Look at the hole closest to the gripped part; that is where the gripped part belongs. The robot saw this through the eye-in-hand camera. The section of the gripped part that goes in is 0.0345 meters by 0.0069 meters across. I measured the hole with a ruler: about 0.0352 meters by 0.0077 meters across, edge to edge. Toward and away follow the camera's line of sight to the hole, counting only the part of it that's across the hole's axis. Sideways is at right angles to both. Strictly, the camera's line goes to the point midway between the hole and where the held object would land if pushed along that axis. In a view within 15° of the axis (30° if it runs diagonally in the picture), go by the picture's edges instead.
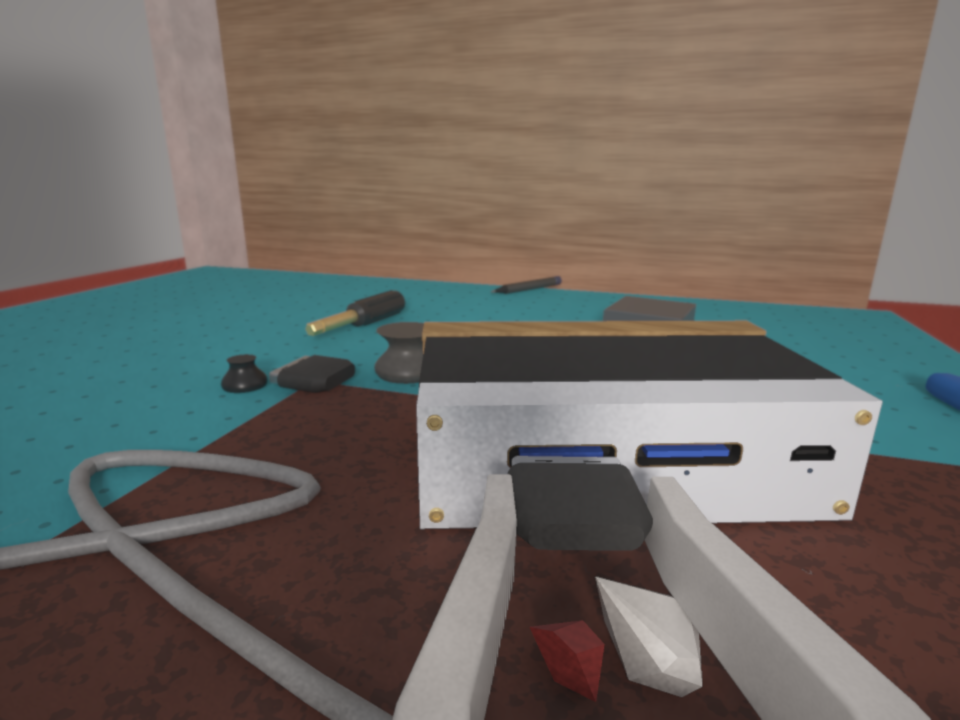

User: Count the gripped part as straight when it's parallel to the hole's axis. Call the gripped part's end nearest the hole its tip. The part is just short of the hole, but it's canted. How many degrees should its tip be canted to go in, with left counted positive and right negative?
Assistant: +2°
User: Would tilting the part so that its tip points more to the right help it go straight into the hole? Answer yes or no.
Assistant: no
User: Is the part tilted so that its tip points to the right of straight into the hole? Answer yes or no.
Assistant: yes
